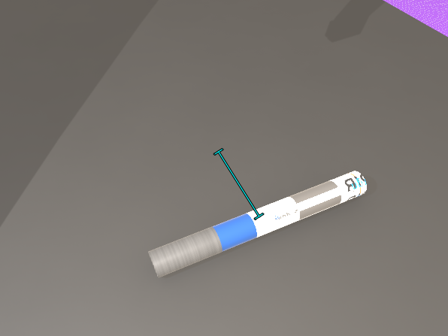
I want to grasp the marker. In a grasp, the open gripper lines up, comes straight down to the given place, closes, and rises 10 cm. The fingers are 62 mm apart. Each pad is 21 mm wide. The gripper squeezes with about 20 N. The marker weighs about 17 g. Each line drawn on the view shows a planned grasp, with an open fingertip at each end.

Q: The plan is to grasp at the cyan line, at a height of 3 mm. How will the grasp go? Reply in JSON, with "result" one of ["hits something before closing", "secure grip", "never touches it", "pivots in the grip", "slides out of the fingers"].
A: {"result": "hits something before closing"}
